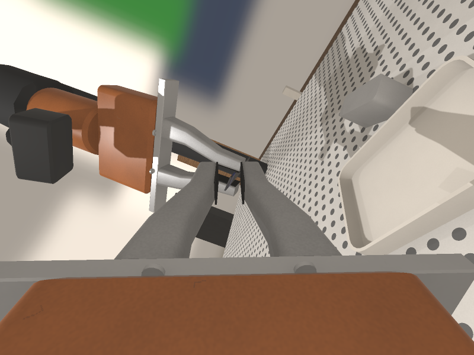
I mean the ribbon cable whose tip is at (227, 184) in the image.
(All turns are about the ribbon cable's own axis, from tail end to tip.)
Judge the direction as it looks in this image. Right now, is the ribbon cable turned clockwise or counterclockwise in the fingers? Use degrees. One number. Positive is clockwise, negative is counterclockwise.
+10.8
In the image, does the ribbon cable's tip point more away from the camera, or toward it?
Toward
